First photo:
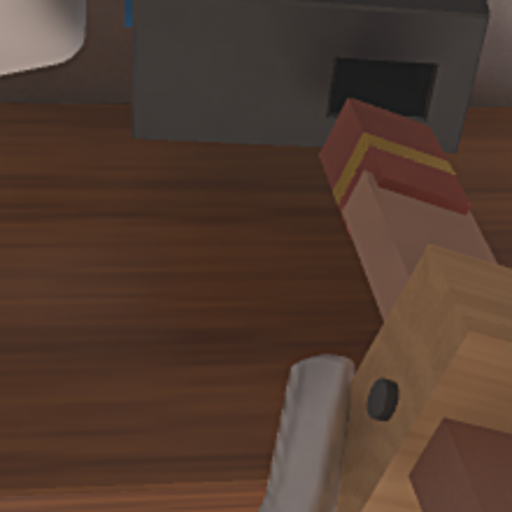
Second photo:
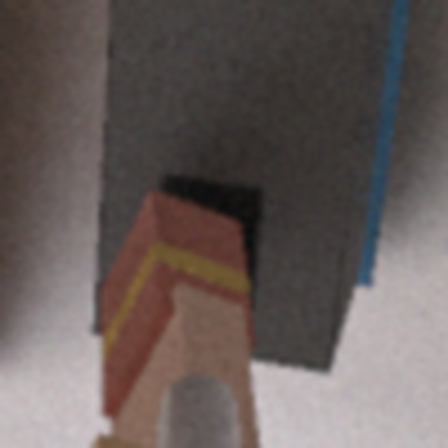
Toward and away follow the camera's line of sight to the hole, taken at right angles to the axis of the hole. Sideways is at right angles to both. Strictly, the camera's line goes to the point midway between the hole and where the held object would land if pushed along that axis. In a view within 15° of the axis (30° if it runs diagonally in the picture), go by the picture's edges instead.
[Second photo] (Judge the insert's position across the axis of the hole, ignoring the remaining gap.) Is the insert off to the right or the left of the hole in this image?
The left
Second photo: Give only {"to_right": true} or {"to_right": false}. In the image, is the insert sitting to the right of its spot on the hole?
{"to_right": false}
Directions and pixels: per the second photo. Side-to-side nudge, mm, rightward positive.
3.8 mm
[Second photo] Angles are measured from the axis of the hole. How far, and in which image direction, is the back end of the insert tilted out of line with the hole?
16° to the right
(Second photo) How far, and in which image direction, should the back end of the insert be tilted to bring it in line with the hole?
16° to the left
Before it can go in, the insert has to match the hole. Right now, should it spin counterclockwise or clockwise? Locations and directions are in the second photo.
counterclockwise
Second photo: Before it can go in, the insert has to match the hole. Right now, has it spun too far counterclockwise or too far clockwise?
clockwise
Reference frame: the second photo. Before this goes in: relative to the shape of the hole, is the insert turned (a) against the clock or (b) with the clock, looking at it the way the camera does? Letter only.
b
